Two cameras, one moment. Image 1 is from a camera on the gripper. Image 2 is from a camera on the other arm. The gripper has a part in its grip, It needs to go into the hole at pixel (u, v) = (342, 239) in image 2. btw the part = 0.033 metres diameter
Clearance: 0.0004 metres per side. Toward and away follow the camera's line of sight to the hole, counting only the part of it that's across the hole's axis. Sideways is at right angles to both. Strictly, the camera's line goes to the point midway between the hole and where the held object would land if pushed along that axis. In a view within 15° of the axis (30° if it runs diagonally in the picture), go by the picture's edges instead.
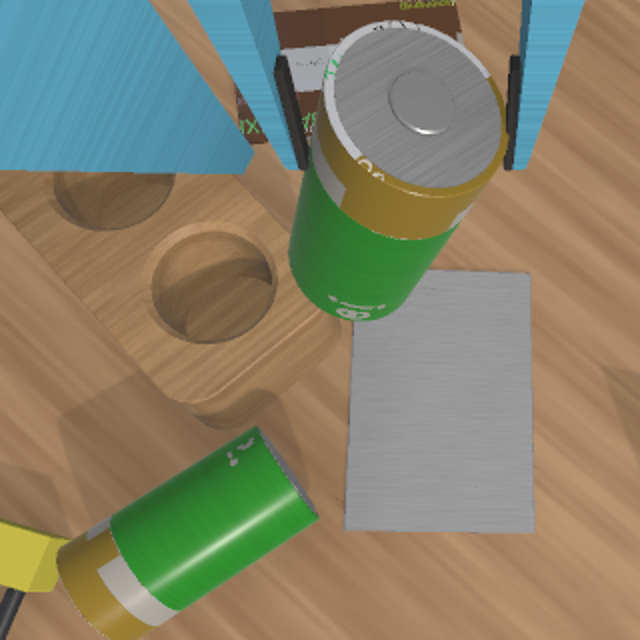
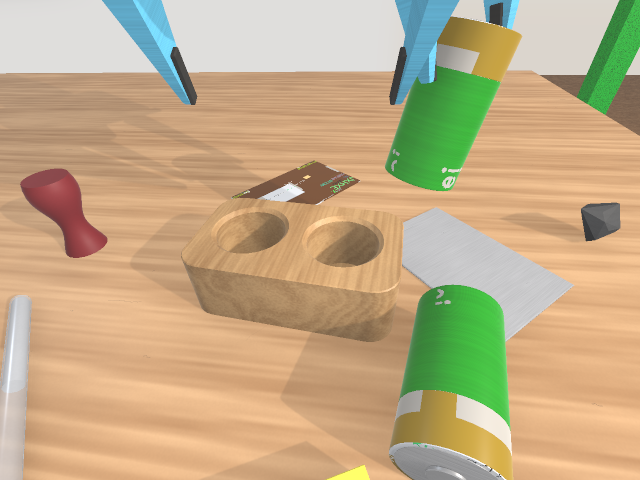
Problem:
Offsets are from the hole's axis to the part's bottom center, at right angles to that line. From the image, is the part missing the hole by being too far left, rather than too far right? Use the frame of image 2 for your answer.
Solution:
No

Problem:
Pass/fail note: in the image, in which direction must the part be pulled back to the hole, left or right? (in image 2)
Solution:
Left

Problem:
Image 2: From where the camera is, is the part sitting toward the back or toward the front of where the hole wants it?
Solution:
back

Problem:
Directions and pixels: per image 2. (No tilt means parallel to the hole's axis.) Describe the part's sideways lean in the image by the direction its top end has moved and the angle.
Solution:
Right, 12°

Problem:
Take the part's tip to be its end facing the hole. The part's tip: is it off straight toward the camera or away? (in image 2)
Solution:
Toward, by 10°.

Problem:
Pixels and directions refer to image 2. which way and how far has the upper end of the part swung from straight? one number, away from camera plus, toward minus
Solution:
+10°

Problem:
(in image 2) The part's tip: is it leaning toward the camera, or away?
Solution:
toward
